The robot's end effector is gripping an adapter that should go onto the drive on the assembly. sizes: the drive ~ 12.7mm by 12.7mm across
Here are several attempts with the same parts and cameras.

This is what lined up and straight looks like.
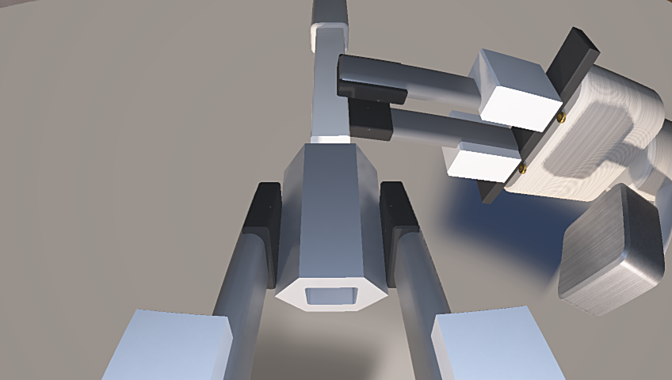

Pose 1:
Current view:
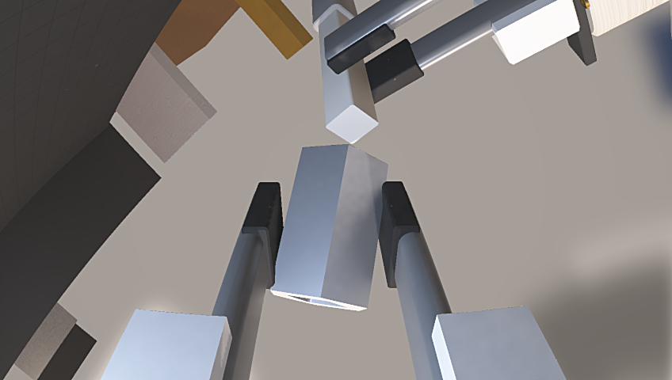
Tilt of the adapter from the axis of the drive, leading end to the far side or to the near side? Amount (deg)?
Near side, 14°
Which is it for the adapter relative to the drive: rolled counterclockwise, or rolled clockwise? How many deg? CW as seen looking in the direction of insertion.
Clockwise, 23°
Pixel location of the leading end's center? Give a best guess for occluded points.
[342, 165]
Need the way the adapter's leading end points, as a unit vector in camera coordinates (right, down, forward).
[0.17, -0.91, 0.37]

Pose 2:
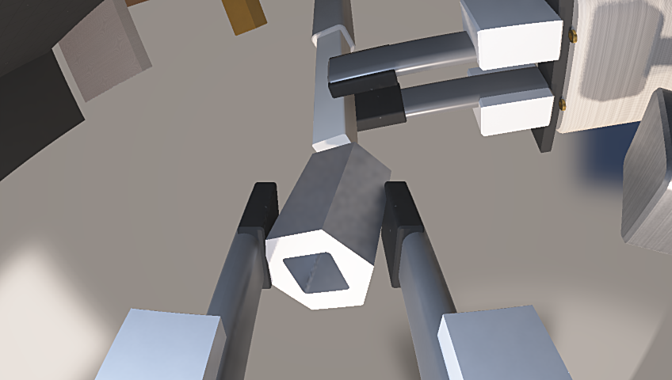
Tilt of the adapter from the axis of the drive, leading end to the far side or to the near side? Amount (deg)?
Far side, 19°
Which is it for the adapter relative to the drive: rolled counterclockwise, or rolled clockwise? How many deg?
0°
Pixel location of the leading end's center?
[348, 180]
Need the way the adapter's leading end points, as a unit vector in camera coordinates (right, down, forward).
[0.21, -0.56, 0.80]

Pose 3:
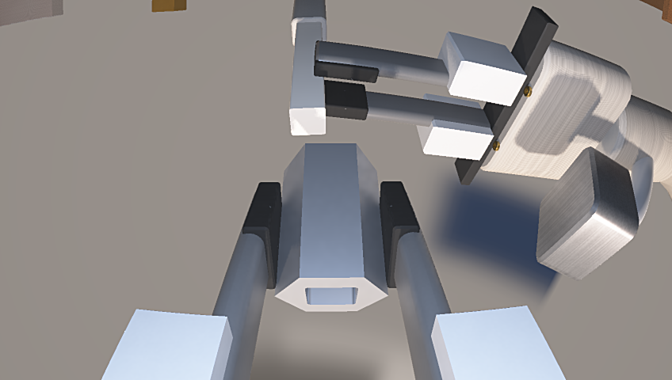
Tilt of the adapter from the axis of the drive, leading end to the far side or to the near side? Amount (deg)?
Near side, 3°
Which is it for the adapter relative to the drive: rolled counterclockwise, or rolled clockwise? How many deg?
0°
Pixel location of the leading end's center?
[330, 170]
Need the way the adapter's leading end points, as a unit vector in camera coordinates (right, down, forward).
[-0.01, -0.81, 0.59]

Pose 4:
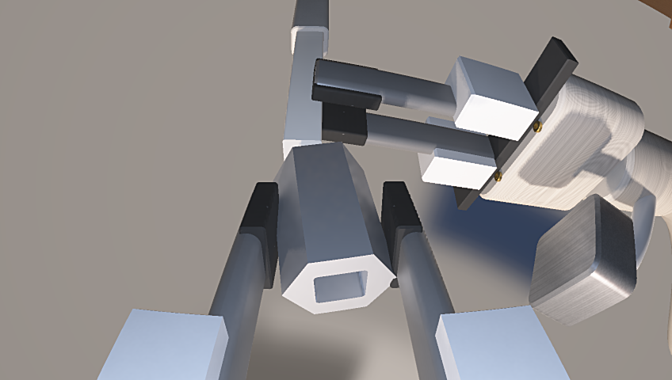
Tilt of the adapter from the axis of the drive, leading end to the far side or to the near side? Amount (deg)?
Far side, 9°
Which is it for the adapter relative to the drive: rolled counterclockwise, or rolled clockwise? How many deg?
Counterclockwise, 3°
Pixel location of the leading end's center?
[318, 174]
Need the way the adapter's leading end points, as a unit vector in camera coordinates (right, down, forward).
[-0.16, -0.70, 0.70]

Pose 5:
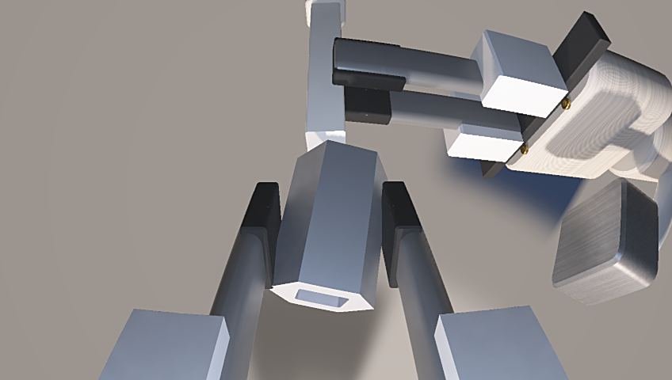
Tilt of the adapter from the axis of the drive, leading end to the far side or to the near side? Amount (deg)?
Far side, 3°
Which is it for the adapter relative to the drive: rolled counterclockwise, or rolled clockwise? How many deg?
Clockwise, 12°
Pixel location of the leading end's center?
[343, 168]
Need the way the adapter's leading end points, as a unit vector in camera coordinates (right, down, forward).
[0.15, -0.85, 0.50]

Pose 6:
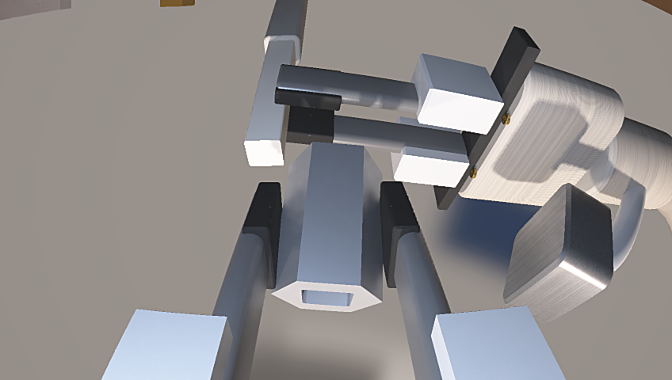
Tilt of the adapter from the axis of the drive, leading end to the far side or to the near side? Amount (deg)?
Near side, 6°
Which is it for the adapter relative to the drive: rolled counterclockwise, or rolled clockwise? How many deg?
Clockwise, 3°
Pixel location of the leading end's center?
[335, 168]
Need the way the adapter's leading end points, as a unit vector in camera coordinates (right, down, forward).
[0.06, -0.84, 0.54]

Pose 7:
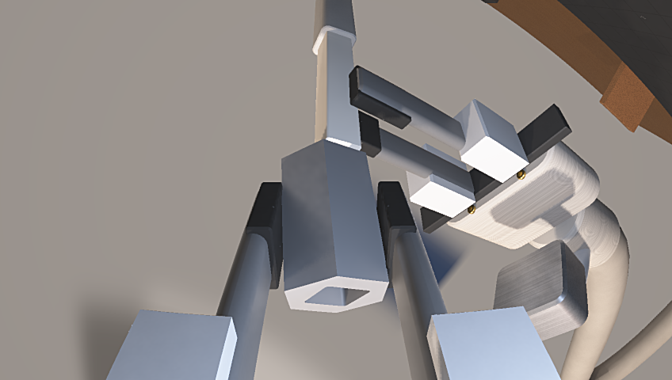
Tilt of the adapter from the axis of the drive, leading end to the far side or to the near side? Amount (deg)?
Near side, 2°
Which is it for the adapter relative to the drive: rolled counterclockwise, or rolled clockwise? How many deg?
Clockwise, 8°
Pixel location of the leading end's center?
[324, 169]
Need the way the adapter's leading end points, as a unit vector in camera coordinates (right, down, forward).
[-0.09, -0.82, 0.57]
